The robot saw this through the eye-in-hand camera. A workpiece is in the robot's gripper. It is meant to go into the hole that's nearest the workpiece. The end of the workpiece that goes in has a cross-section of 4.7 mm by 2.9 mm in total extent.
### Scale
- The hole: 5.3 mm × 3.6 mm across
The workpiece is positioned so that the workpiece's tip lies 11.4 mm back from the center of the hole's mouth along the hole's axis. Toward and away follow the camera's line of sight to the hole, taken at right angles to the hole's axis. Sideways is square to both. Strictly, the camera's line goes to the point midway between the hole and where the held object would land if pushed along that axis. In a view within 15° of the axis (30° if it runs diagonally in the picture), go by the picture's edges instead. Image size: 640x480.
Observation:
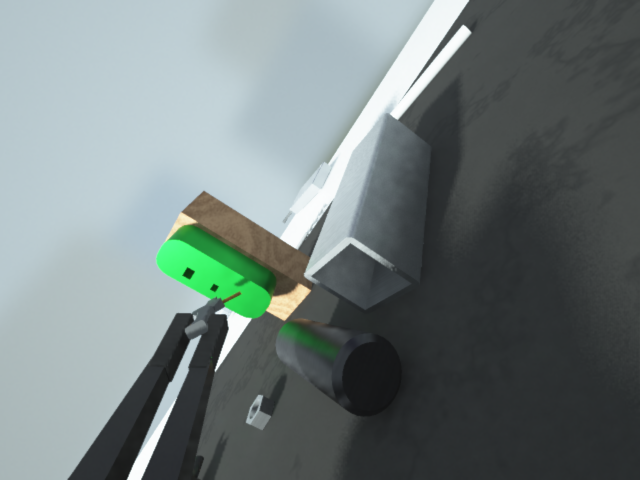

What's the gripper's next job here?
Tilt the workpiece's tail end 34 degrees away from the camera, pivoting on its tip. Twist it 31 degrees counterclockwise, as seen from its tail end. Move the workpiece 3.1 mm left and 2.0 mm away from the camera. Then push it straight in.

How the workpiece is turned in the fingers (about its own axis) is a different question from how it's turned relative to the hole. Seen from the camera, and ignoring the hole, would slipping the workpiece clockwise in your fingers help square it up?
Yes

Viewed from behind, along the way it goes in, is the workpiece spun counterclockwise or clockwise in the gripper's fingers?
counterclockwise

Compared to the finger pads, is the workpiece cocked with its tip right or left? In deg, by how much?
Left, 13 degrees

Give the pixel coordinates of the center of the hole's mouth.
x=214, y=287

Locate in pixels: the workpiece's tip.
x=213, y=300

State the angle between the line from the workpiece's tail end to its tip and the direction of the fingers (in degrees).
35 degrees

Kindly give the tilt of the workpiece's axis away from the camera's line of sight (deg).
10 degrees

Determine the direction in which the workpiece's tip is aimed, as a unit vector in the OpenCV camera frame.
[-0.22, 0.03, 0.98]

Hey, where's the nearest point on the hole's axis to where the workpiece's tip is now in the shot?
x=207, y=300

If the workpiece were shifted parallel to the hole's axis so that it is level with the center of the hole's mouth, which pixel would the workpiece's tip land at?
x=220, y=288
